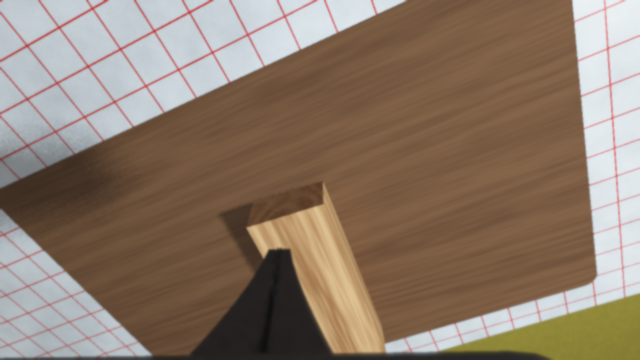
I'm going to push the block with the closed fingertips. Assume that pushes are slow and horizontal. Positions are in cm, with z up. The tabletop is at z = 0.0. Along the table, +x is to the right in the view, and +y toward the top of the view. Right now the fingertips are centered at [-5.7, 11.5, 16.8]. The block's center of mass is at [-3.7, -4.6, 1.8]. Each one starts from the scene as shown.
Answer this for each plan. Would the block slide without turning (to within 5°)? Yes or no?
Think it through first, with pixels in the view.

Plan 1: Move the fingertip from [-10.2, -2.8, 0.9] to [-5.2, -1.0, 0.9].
Center of mass: [324, 283]
Path: [251, 262] to [307, 246]
Looking along the push, its line passes 3.9 cm left of the center of mass.
Pushing on the left turns it clockwise.
Answer: No

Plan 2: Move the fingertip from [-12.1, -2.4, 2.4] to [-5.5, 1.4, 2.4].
Center of mass: [324, 283]
Path: [226, 271] to [303, 234]
Looking along the push, its line passes 6.1 cm left of the center of mass.
Pushing on the left turns it clockwise.
Answer: No

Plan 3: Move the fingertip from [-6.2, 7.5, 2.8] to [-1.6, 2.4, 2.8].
Center of mass: [324, 283]
Path: [291, 169] to [353, 226]
Looking along the push, its line passes 6.4 cm left of the center of mass.
Pushing on the left turns it clockwise.
Answer: No
